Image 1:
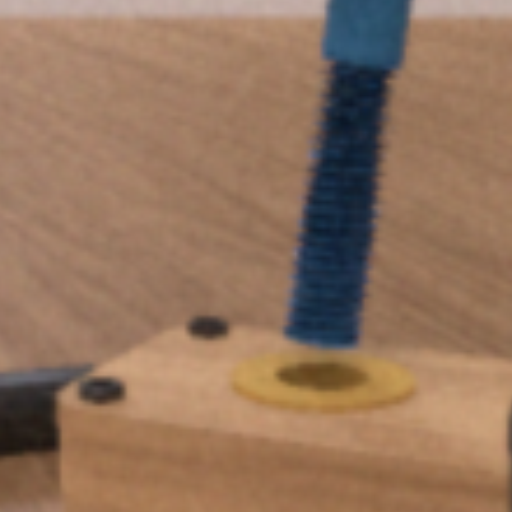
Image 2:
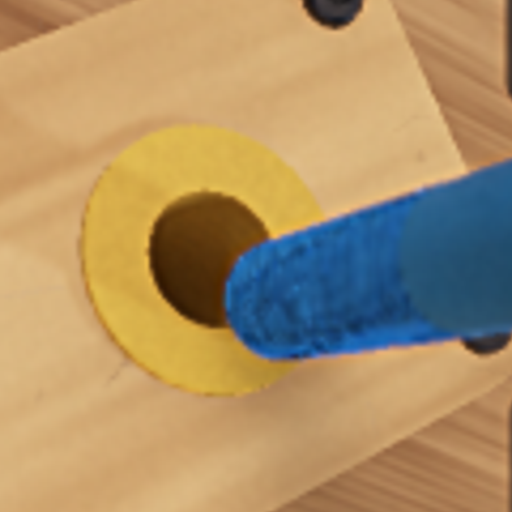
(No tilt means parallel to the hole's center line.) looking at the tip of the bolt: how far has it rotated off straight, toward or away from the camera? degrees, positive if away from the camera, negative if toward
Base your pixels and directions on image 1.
-5°

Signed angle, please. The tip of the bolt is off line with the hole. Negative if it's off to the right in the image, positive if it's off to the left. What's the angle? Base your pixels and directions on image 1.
6°

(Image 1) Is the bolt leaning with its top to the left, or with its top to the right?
Top to the right

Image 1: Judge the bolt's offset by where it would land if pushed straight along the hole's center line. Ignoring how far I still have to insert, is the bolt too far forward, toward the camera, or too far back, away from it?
It's too far back.

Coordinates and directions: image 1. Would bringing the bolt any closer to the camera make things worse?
No

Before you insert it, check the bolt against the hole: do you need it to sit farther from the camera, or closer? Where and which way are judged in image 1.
Closer
